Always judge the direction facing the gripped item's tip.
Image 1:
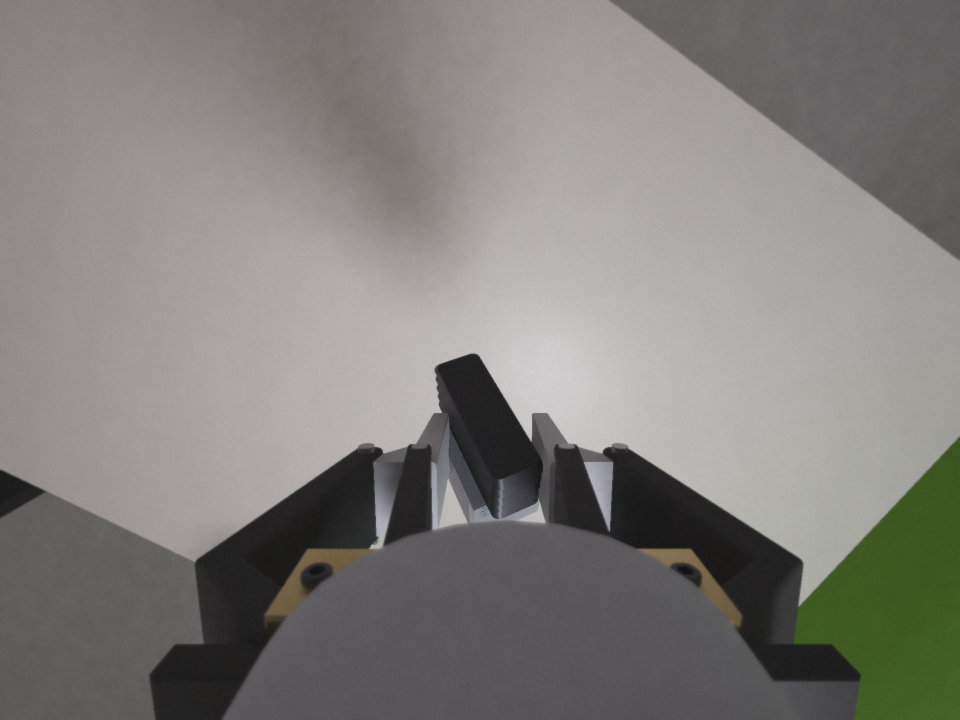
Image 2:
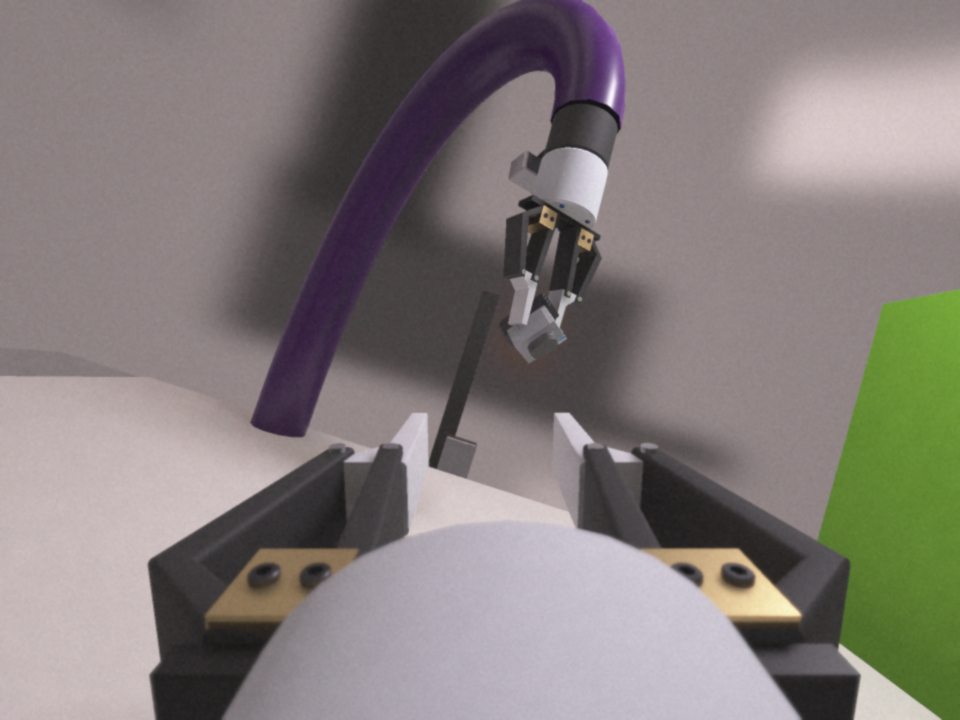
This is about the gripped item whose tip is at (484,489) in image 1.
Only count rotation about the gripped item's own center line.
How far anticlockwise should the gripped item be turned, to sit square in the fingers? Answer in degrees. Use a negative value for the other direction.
24
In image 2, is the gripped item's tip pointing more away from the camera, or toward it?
toward
